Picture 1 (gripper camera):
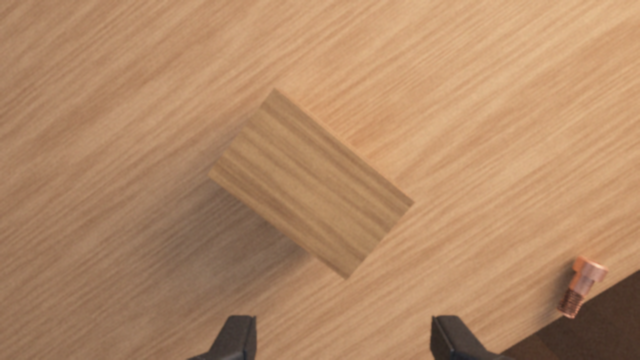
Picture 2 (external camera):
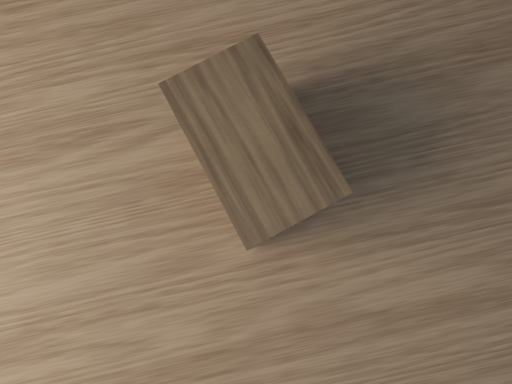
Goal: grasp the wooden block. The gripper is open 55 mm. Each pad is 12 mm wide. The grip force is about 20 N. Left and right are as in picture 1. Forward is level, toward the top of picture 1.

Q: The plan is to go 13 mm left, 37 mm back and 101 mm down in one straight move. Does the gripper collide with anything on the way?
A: No
